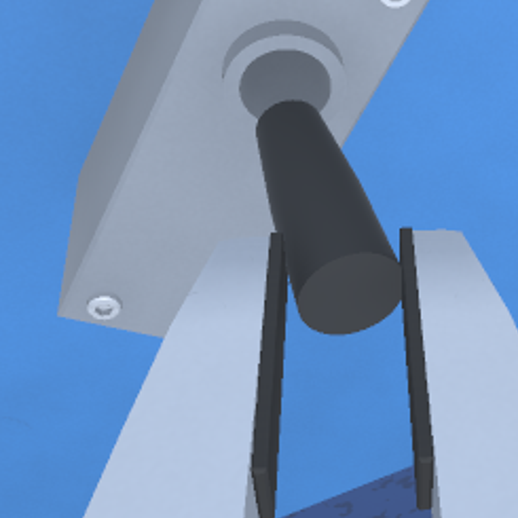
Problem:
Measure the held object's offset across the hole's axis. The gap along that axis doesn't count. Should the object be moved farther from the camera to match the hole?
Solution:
No

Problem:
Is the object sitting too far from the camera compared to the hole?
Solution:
Yes

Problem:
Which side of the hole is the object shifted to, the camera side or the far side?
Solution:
The far side, 4 mm.

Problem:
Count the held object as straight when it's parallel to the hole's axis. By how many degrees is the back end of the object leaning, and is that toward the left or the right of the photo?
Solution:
8°, toward the right.

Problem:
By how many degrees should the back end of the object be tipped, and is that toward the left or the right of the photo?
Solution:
8°, toward the left.
